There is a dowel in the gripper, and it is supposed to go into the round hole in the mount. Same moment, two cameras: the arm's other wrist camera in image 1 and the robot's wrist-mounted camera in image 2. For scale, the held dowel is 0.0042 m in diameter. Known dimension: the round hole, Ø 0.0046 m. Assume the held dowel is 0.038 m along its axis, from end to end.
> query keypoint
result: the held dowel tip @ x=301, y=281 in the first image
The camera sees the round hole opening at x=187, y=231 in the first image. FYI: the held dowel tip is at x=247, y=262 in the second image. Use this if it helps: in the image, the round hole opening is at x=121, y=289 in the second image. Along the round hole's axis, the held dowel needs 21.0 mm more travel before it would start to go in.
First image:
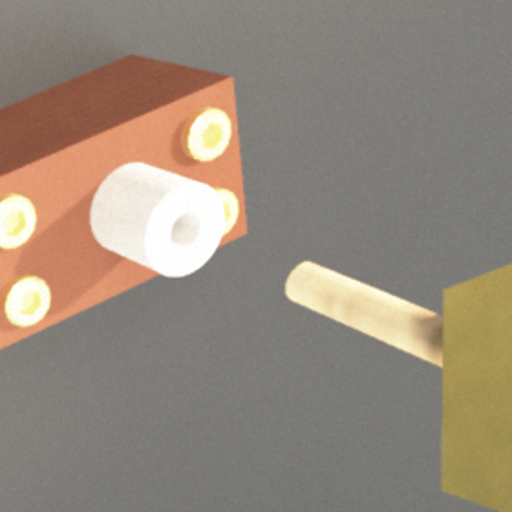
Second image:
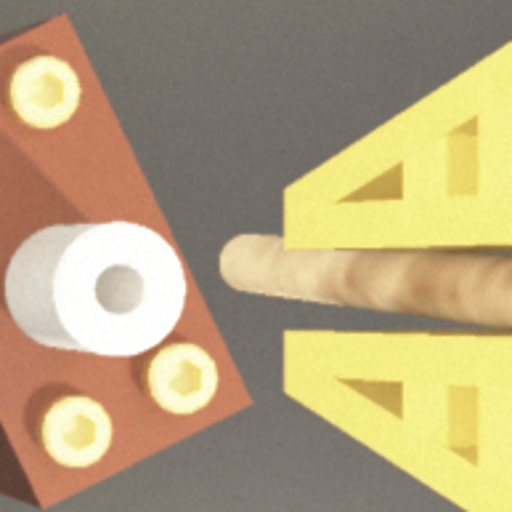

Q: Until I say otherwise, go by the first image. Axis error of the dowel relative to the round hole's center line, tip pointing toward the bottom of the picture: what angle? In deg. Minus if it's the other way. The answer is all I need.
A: -1
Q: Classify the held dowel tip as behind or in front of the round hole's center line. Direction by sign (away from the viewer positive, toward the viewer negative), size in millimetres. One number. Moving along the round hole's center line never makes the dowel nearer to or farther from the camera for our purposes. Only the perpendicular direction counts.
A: -2
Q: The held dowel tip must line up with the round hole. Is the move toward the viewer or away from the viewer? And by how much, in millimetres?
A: 2 mm away
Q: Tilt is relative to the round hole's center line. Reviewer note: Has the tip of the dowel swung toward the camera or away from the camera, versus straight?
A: The tip has swung 3° toward the camera.
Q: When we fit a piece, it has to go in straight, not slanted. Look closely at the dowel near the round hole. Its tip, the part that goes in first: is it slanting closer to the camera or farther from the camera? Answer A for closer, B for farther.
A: A
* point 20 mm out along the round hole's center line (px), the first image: x=311, y=280
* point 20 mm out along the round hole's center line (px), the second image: x=239, y=294
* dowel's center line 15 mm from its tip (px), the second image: x=358, y=275
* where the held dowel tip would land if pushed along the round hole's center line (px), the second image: x=122, y=261
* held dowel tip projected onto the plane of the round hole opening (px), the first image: x=171, y=229
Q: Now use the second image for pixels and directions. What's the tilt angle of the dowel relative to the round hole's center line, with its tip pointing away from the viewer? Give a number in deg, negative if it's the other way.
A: 1
